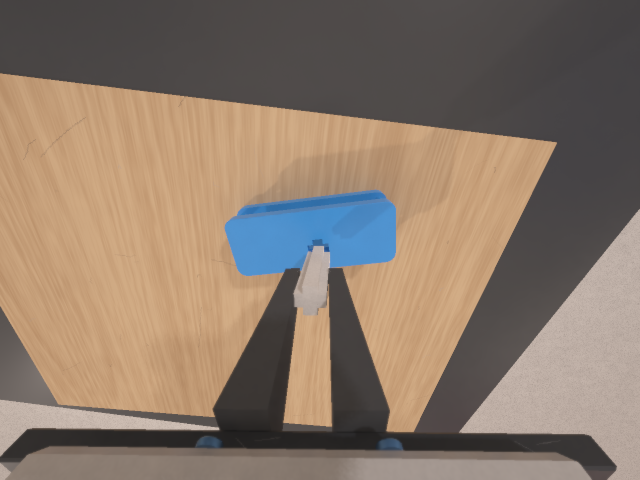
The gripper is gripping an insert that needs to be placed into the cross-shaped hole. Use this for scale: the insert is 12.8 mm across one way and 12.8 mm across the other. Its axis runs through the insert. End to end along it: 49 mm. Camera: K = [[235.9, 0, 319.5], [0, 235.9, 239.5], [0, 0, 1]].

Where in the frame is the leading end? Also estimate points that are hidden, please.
(318, 256)

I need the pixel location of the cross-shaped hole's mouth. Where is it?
(318, 248)

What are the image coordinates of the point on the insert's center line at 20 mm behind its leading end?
(316, 270)

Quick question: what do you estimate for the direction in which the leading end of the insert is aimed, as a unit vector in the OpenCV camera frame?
[0.07, -0.29, 0.96]

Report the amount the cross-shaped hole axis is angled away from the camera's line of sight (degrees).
27

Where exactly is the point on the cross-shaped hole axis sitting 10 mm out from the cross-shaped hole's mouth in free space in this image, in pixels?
(318, 256)

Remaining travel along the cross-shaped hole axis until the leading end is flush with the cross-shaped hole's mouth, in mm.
11 mm

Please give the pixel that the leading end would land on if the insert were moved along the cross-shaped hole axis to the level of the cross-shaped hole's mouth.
(319, 247)

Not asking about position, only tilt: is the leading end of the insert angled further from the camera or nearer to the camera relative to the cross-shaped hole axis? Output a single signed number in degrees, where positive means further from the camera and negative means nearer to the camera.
+8

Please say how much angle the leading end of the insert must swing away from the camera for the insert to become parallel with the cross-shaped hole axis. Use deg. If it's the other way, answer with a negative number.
-8

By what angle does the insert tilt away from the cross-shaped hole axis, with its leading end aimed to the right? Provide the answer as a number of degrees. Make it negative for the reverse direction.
+3

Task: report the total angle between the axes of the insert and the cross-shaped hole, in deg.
9
